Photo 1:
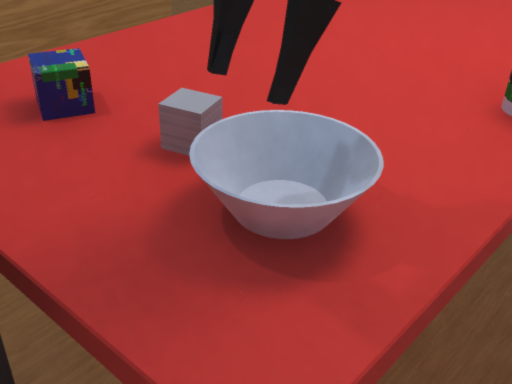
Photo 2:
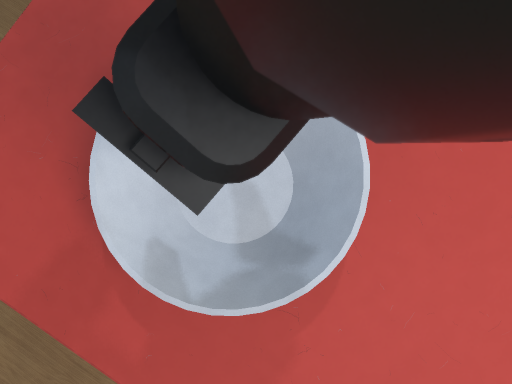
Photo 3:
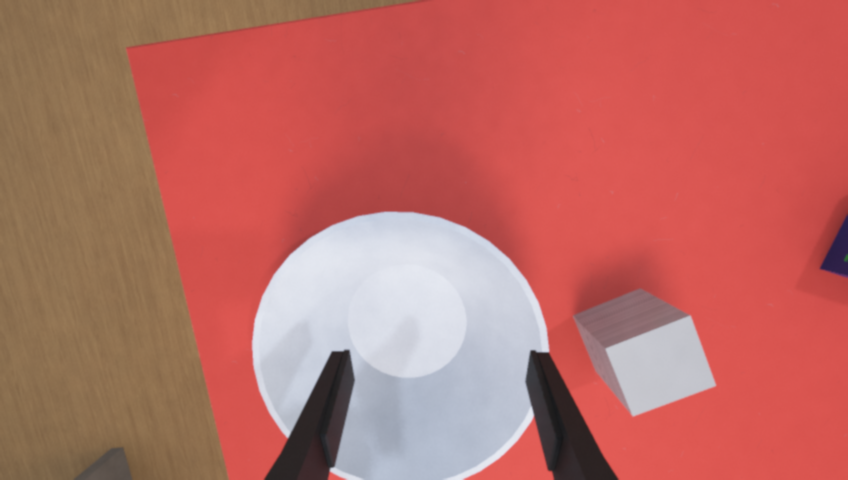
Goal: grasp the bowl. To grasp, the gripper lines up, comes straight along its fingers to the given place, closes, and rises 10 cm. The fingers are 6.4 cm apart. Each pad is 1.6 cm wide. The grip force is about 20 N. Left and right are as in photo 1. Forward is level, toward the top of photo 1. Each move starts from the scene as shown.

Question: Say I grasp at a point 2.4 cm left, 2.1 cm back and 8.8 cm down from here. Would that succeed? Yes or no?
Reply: No

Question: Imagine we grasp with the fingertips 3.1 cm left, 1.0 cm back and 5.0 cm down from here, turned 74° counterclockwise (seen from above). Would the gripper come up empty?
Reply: Yes.
